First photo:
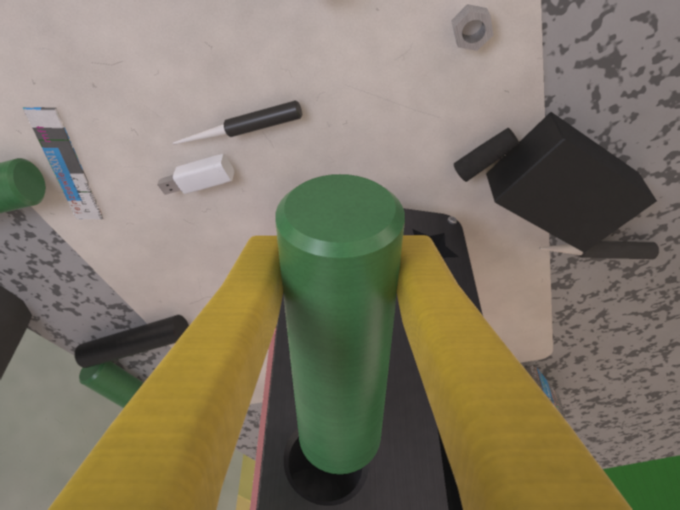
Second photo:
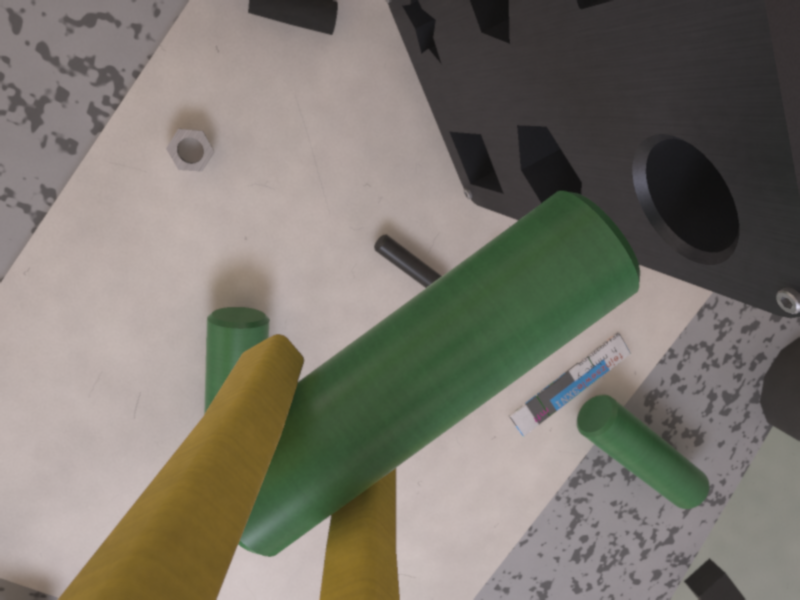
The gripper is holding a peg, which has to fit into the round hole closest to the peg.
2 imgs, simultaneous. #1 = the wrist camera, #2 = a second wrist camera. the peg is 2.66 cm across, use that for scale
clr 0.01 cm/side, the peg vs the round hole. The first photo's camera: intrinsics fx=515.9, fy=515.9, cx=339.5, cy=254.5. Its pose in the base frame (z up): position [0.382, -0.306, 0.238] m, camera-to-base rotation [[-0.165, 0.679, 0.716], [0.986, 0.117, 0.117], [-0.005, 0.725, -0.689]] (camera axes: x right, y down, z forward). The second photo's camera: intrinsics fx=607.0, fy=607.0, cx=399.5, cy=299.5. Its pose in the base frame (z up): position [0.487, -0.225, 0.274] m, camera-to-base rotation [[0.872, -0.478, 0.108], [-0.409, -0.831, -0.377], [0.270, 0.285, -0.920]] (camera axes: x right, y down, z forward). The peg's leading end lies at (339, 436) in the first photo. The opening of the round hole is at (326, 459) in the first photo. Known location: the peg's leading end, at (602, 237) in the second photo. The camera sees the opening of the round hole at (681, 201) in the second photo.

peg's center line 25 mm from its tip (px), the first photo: (339, 395)
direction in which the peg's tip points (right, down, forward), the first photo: [0.00, 0.73, 0.68]
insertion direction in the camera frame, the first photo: [-0.17, 0.68, 0.72]
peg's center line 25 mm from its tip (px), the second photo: (505, 308)
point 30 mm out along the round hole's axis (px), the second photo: (562, 267)
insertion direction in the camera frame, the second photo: [0.87, -0.48, 0.11]
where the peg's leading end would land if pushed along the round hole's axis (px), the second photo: (679, 194)
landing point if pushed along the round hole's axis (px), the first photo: (330, 459)
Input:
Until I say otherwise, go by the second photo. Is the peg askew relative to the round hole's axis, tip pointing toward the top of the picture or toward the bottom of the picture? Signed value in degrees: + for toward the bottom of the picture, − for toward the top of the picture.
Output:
-7
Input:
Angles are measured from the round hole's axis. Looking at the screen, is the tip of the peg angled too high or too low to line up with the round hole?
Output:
Too high
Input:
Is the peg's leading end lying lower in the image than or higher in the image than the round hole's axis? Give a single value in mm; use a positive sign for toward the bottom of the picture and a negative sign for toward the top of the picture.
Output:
-1
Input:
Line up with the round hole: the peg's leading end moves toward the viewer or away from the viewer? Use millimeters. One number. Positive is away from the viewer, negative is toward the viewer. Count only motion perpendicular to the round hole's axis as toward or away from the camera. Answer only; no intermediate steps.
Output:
1
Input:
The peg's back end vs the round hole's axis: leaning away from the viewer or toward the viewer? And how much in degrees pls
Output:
away, 7 degrees
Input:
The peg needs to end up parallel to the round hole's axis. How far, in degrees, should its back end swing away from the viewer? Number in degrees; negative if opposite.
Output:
-7
